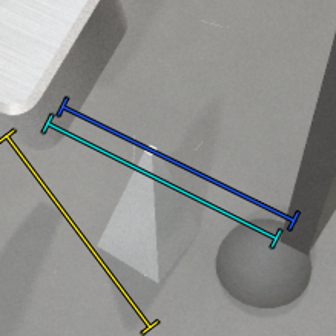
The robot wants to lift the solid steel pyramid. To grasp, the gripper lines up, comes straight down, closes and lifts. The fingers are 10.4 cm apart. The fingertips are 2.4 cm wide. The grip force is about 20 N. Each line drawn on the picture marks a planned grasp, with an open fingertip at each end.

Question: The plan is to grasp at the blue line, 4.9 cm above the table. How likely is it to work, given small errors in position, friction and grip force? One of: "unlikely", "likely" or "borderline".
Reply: likely
